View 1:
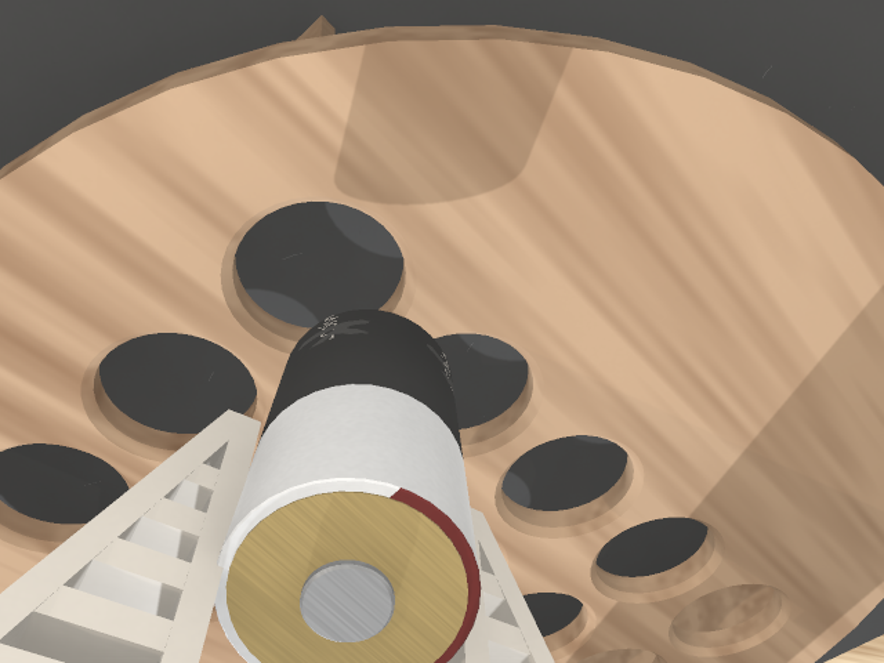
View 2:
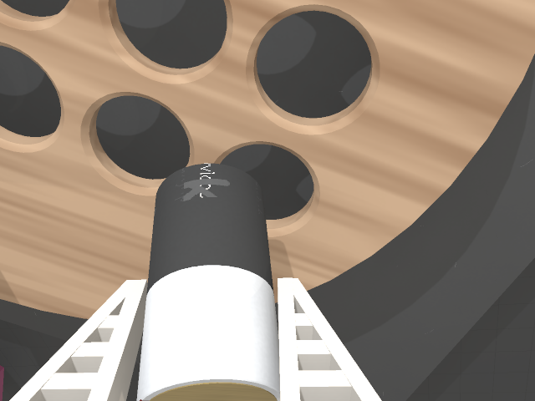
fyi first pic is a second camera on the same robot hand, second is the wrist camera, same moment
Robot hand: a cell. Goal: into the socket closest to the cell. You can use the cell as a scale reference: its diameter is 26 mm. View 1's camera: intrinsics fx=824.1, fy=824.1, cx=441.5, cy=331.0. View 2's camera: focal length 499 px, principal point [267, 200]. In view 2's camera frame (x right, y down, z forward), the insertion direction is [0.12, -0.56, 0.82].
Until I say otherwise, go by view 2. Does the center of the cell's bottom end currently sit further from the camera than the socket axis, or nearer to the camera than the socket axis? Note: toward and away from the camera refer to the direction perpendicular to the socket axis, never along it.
Nearer
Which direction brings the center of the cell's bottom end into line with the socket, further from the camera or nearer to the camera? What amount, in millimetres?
Further, 2.4 mm
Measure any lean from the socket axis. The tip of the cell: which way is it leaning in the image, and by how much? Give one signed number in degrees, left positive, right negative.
15°
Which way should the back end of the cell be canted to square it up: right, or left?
It should be canted left.
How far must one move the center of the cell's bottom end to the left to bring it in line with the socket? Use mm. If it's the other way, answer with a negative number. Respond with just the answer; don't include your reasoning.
-12.1
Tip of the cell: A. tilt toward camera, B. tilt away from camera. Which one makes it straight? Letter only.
B
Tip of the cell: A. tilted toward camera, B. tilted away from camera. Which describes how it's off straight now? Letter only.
A
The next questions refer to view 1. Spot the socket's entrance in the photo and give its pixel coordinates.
[320, 283]
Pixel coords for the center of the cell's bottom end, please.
[368, 388]
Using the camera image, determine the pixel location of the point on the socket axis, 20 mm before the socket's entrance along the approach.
[318, 362]
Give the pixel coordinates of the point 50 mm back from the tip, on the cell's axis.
[348, 597]
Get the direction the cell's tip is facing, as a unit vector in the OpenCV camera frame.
[-0.04, -0.34, 0.94]
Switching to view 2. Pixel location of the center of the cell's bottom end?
[210, 201]
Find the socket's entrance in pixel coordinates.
[262, 192]
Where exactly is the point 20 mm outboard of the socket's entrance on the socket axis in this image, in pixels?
[251, 237]
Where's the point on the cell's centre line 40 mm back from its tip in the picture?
[211, 356]
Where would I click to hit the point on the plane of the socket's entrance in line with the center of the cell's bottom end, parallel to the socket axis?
[221, 171]
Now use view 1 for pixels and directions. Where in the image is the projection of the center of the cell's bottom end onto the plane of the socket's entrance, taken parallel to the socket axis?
[365, 332]
